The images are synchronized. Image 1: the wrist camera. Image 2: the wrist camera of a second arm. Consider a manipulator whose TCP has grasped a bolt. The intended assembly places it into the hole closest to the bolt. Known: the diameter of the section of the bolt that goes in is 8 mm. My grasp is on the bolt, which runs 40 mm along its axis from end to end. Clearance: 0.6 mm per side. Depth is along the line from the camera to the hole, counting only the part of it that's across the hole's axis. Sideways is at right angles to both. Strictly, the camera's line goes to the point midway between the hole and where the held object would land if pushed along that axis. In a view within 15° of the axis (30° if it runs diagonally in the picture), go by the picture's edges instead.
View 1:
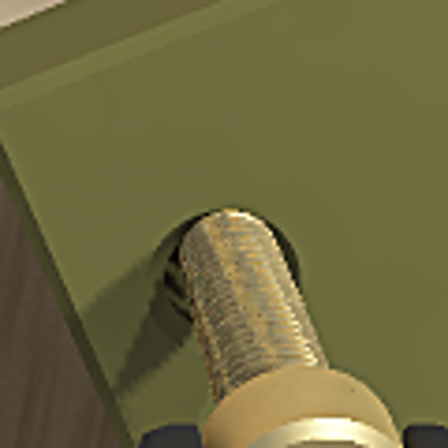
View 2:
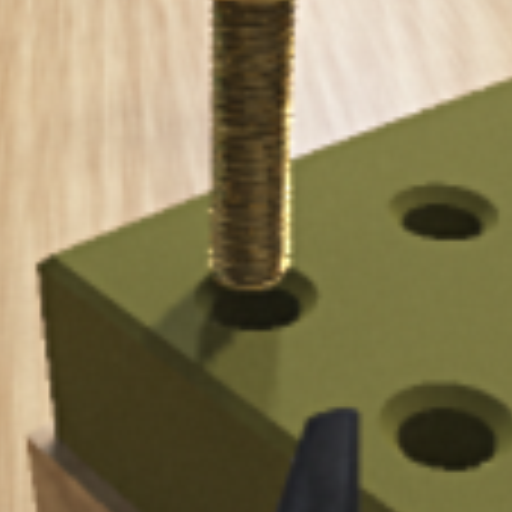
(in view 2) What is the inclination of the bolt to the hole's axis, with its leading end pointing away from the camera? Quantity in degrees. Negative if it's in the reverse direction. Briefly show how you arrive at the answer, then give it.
If it were straight, the bolt would be seen about 57° from end-on
It's seen about 55° from end-on
Its tail end leans 57 - 55 = 2° closer to the camera, so its leading end points farther from the camera
So: +2
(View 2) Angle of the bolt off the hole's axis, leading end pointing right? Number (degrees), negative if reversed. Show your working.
Leading end at x=248, y=270
20 mm back along its center line: x=251, y=96
If it were straight, that would be at x=249, y=93
The difference has a component of 2.1 px right
At about 10.61 px/mm, that's 2.1 / 10.61 = 0.2 mm
Its tail end leans asin(0.2 / 20) = 1° that way, so its leading end points left
So: -1
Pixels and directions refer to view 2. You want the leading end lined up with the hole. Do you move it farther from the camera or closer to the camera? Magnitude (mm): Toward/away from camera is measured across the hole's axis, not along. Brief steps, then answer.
View 2: leading end at x=248, y=270, hole at x=256, y=295
View 1: leading end at x=227, y=255, hole at x=223, y=284
Let g be the gap along the axis, d the offset away from view 2's camera, and s the offset to the right in view 2
s ≈ -0.8 mm
In view 2 it looks 2.5 mm out along the axis: 0.83 g + 0.55 d = 2.5
In view 1 it looks -2.0 mm out along the axis: 0.38 g - 0.73 d + 0.57 s = -2.0
Solving: g = 1.2 mm, d = 2.7 mm
So: Closer, 2.7 mm
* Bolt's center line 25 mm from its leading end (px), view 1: x=277, y=401
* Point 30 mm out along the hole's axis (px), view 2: x=258, y=18
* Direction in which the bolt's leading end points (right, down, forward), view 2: [-0.06, 0.75, 0.65]
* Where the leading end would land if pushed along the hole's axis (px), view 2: x=248, y=279
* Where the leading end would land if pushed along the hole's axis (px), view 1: x=225, y=250
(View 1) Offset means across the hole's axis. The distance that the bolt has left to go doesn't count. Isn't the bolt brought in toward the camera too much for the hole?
Yes
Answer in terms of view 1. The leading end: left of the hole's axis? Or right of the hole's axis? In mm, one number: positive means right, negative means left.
+1.1
